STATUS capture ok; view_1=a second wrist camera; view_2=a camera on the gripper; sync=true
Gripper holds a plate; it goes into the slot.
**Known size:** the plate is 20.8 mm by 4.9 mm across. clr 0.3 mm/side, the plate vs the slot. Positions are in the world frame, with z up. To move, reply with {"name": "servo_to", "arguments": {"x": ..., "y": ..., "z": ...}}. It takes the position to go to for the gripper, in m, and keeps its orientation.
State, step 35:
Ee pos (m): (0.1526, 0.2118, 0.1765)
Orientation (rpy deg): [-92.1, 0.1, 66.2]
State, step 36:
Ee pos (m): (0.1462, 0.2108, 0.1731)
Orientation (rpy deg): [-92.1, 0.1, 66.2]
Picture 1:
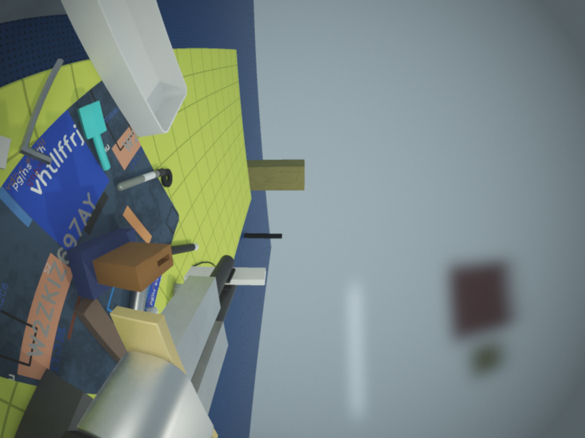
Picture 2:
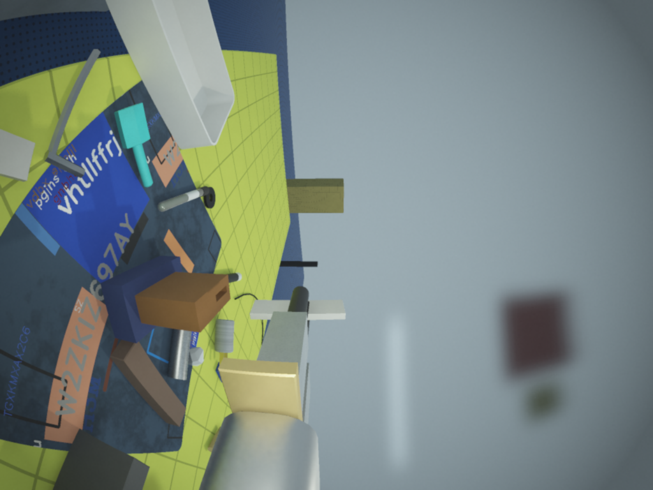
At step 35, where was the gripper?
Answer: (0.1526, 0.2118, 0.1765)
